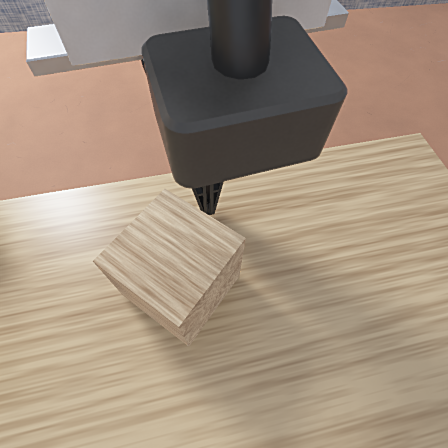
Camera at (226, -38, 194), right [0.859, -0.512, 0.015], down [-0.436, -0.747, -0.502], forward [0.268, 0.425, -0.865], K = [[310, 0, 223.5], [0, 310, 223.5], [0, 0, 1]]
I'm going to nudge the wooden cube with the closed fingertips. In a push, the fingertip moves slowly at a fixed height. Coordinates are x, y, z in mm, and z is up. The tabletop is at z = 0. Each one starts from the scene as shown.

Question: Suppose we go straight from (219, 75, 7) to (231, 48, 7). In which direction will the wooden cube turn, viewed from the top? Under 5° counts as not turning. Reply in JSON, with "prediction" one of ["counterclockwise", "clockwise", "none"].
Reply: {"prediction": "none"}

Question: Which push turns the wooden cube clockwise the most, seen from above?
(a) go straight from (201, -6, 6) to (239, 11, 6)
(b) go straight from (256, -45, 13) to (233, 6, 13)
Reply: (b)

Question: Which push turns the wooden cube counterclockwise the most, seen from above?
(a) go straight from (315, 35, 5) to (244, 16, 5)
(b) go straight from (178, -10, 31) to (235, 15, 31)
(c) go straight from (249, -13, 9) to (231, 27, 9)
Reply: (b)

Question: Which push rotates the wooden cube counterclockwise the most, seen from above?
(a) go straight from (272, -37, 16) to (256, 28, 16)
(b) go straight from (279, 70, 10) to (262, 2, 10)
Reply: (a)

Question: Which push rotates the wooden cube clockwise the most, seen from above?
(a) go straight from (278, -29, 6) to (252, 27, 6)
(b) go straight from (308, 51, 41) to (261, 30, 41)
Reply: (b)
